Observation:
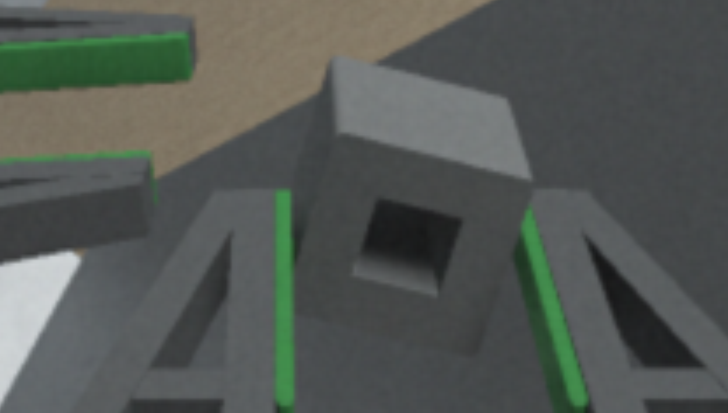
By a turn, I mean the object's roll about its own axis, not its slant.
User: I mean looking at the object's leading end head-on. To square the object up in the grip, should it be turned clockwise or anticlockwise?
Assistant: Clockwise

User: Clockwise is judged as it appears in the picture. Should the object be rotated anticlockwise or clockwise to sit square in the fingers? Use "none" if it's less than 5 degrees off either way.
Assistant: Anticlockwise

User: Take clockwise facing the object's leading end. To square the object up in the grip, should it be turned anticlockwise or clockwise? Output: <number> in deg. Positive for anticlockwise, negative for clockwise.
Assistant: -16
